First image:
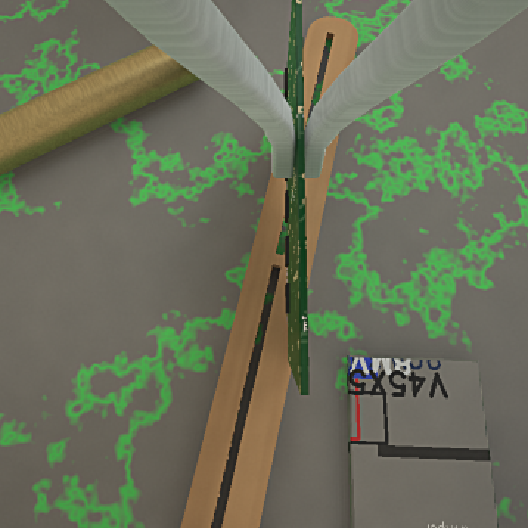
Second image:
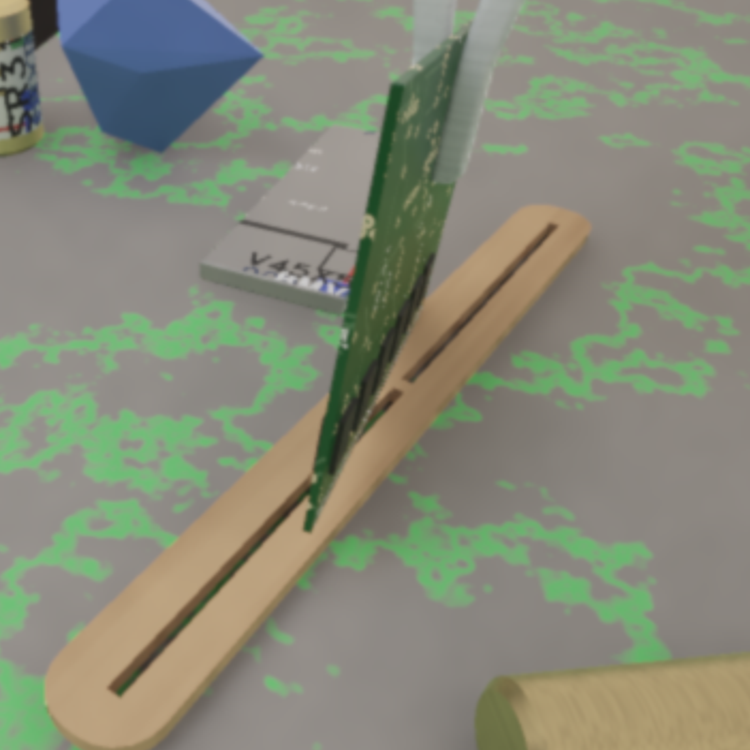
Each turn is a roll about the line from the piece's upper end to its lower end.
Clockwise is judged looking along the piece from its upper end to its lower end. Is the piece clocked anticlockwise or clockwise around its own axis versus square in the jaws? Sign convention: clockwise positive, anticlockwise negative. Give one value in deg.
0
